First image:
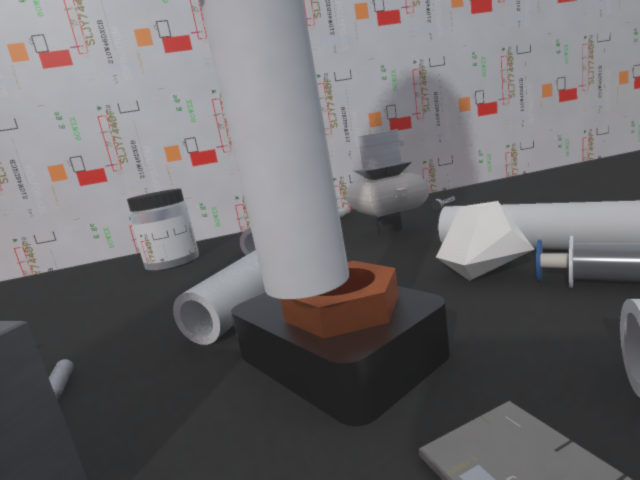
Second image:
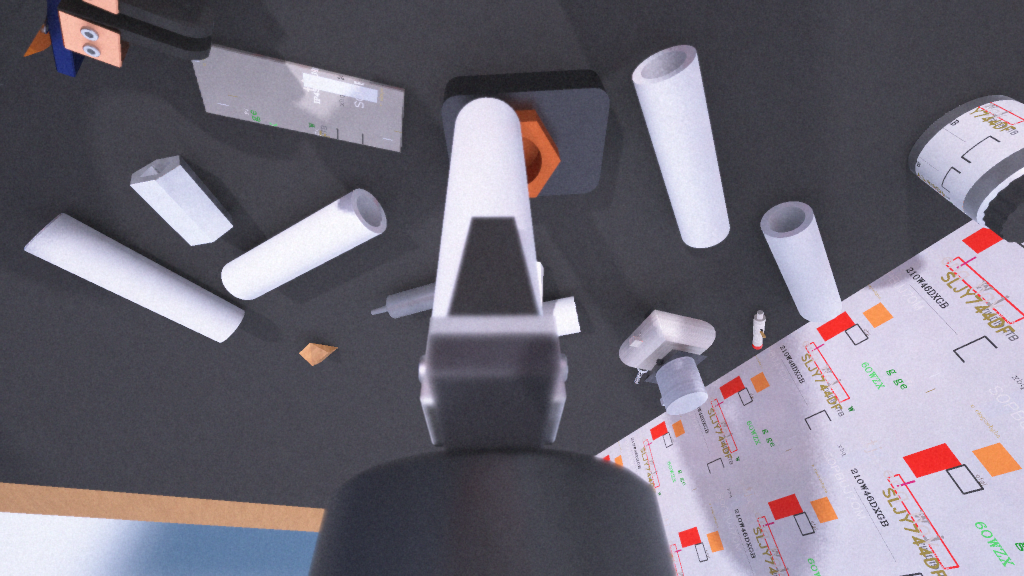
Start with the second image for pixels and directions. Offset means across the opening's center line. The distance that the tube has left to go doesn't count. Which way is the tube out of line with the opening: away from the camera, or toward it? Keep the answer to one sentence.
It is out of line toward the camera.
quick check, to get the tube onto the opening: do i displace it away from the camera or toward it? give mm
away from the camera, 24 mm
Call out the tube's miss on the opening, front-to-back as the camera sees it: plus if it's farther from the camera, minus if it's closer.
-24 mm
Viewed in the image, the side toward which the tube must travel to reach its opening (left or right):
Right
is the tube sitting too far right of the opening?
no
